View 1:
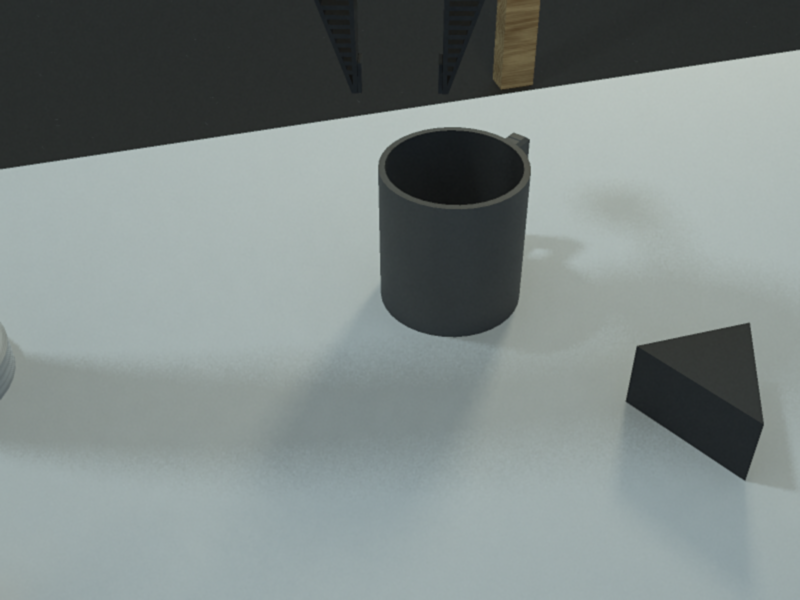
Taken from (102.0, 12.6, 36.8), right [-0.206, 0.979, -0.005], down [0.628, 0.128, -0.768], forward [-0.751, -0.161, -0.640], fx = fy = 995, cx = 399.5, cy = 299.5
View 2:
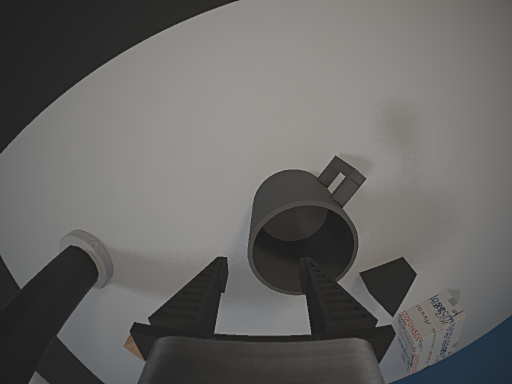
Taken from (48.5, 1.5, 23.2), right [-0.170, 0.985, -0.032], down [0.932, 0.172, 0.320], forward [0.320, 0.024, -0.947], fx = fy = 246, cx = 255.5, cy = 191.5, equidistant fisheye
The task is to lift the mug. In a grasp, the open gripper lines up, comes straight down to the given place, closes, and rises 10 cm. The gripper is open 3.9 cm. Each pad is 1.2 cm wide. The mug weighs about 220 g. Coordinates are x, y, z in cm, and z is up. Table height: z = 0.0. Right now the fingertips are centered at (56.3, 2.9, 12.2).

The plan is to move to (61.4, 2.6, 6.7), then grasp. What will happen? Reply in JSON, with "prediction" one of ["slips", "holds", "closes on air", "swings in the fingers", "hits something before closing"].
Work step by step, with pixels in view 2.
Open fingertips: (226, 274) and (273, 274)
Their height above the table: 6.7 cm
Way in: a finger hits the mug at (274, 286).
Answer: {"prediction": "hits something before closing"}

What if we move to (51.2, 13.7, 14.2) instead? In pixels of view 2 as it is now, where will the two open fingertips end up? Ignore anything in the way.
(450, 224) and (491, 220)

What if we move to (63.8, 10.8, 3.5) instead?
(306, 284) and (342, 282)
